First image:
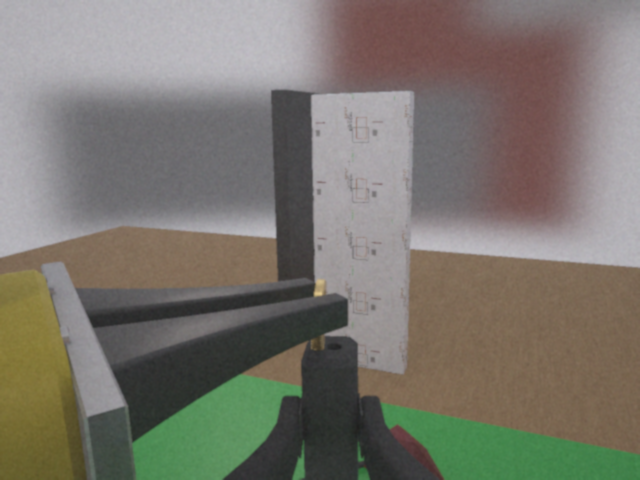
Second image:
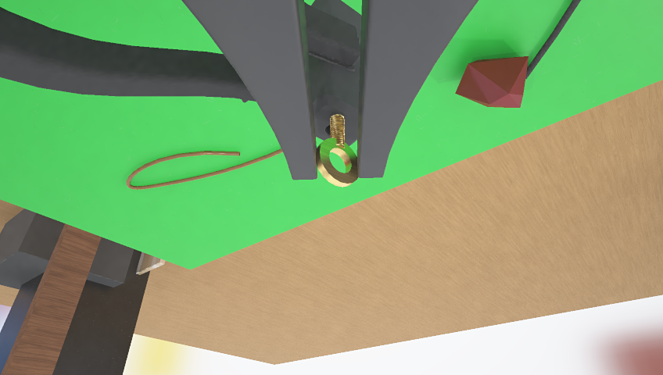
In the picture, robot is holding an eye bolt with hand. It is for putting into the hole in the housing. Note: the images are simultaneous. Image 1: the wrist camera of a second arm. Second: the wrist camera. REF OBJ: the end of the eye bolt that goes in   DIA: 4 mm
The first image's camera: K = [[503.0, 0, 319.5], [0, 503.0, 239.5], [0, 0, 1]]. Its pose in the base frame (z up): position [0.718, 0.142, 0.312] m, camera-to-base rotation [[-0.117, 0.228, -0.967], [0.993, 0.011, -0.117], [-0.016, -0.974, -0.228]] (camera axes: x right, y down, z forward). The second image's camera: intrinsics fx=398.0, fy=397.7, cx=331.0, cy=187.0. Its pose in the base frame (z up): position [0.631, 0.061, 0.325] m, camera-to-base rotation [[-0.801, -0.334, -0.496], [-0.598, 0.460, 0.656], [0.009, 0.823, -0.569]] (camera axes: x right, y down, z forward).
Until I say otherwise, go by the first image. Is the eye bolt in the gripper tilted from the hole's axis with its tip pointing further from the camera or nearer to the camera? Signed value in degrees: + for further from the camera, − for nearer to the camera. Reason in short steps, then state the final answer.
Tip at [317, 348]
20 mm back along its center line: [321, 283]
If it were straight, that would be at [315, 284]
The difference has a component of 0.7 px further from the camera
At about 1.08 px/mm, that's 0.7 / 1.08 = 0.6 mm
Its rear end leans asin(0.6 / 20) = 2° that way, so its tip points nearer to the camera
So: -2
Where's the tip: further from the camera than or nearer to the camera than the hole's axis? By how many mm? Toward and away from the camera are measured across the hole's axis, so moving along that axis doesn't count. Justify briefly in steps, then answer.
The first image: tip at [317, 348], hole at [334, 346]
The second image: tip at [337, 118], hole at [333, 130]
Let g be the gap along the axis, d the offset away from the first image's camera, and s the offset to the right in the first image
s ≈ -5.0 mm
In the first image it looks -0.5 mm out along the axis: 0.91 g + 0.42 d + 0.01 s = -0.5
In the second image it looks 1.2 mm across the axis (right is positive): 0.86 d - 0.52 s = 1.2
Solving: g = 0.3 mm, d = -1.6 mm
So: nearer, 1.6 mm
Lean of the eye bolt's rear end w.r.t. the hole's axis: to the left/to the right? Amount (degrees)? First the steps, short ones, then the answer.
Tip at [317, 348]
20 mm back along its center line: [321, 283]
If it were straight, that would be at [315, 284]
The difference has a component of 5.2 px to the right
At about 3.45 px/mm, that's 5.2 / 3.45 = 1.5 mm
Its rear end leans asin(1.5 / 20) = 4° that way, so its tip points to the left
So: right, 4°
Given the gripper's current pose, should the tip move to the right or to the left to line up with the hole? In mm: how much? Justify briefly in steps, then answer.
Tip at [317, 348], hole at [334, 346]
Gap along the axis ≈ 0.3 mm
Pushed straight in, it lands at [317, 349]
Its miss has a component of 16.8 px to the left
Scale that way ≈ 3.33 px/mm
Offset = 16.8 / 3.33 = 5.0 mm
So: right, 5.0 mm
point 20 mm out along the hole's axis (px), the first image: [333, 283]
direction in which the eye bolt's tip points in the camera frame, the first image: [-0.06, 0.98, 0.20]
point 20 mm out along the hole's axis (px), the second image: [334, 187]
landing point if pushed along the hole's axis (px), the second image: [337, 117]
